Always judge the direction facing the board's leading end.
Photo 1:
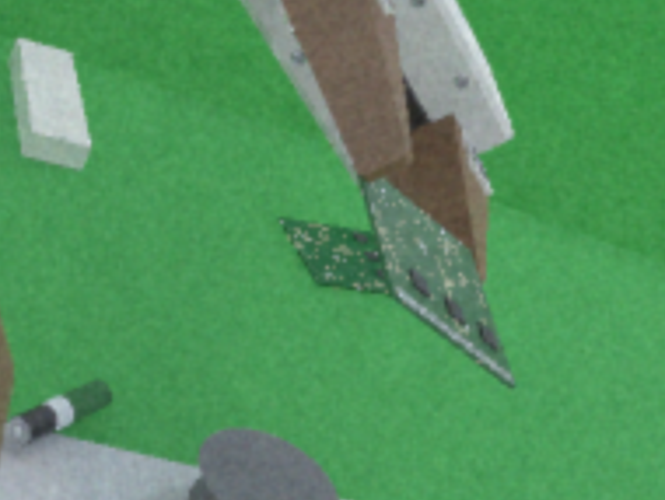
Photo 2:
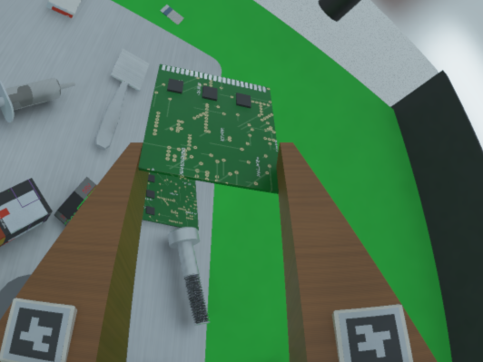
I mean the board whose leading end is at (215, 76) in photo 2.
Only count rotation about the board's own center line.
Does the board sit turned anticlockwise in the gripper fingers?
yes
